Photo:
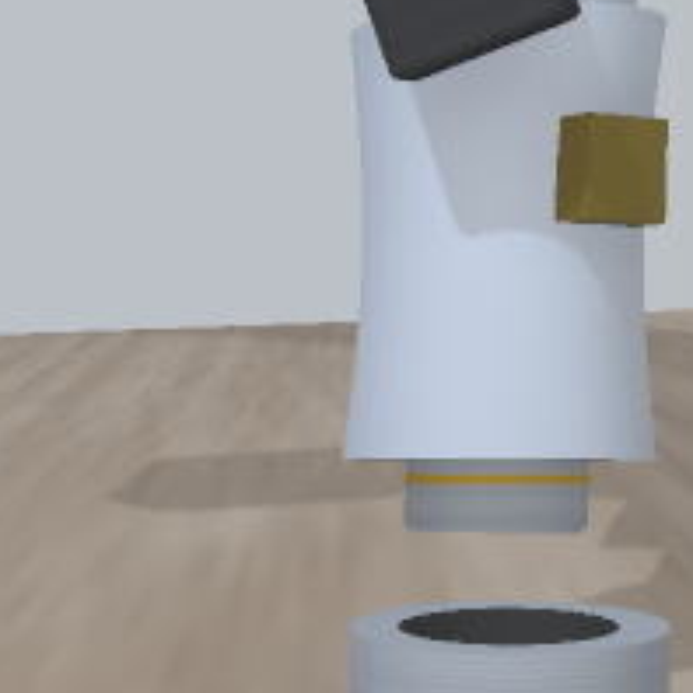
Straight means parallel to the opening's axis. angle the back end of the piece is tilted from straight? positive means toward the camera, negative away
-7°
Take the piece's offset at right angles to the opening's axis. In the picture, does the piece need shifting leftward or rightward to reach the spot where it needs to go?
It needs shifting rightward.
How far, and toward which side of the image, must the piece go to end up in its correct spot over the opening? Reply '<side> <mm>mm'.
right 1mm
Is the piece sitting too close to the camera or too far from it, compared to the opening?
Too far
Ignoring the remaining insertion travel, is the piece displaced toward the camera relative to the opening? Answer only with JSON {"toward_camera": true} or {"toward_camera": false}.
{"toward_camera": false}
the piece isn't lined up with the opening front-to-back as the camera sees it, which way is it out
back, away from the camera
